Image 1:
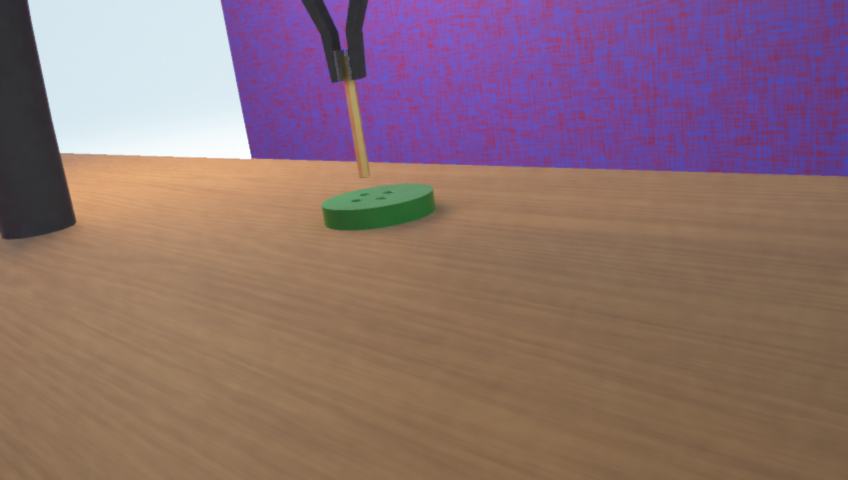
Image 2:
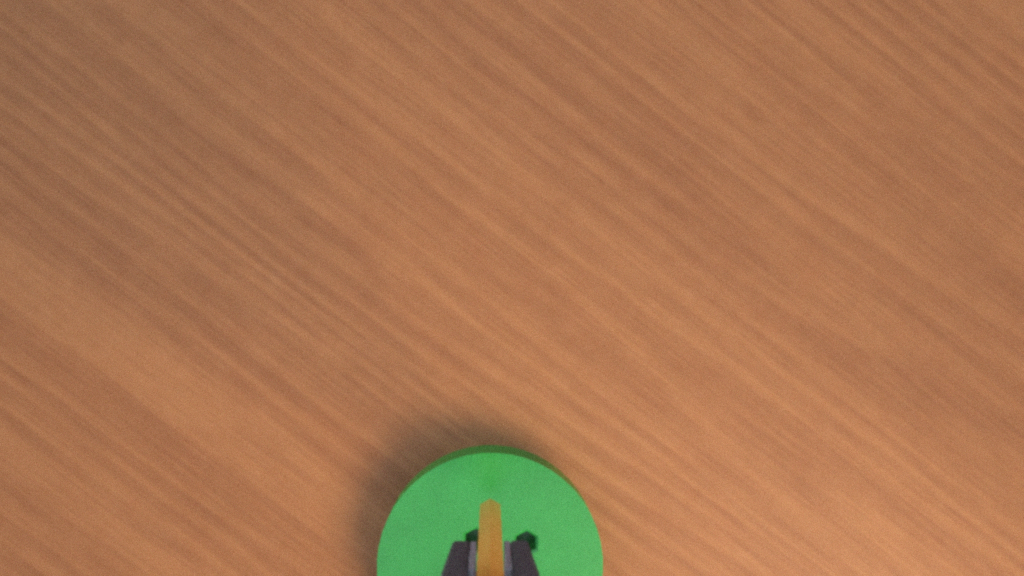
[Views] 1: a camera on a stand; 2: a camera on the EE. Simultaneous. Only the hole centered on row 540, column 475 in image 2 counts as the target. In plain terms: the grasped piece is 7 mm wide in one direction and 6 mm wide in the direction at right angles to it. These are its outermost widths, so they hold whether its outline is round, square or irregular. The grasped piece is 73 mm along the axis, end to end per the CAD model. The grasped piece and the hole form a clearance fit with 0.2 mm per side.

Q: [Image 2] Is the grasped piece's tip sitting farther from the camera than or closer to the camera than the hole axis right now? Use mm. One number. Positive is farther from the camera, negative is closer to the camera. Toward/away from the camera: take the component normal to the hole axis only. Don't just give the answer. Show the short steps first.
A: Image 2: leading end at (490, 509), hole at (475, 540)
Image 1: leading end at (364, 177), hole at (381, 198)
Let g be the gap along the axis, d the offset away from image 2's camera, and s the offset to the right in image 2
s ≈ 4.3 mm
In image 2 it looks -8.9 mm out along the axis: 0.3 g + 0.95 d - 0.03 s = -8.9
In image 1 it looks 14.0 mm out along the axis: 0.98 g + 0.18 d + 0.05 s = 14.0
Solving: g = 16.7 mm, d = -14.5 mm
Answer: -14.5
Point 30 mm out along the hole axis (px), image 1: (374, 150)
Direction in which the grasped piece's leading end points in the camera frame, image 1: [0.14, 0.96, 0.25]
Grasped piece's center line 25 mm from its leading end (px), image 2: (490, 536)
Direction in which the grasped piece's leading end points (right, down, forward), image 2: [-0.03, 0.01, 1.00]
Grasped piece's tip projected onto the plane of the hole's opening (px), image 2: (490, 495)
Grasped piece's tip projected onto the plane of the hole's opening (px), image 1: (369, 203)
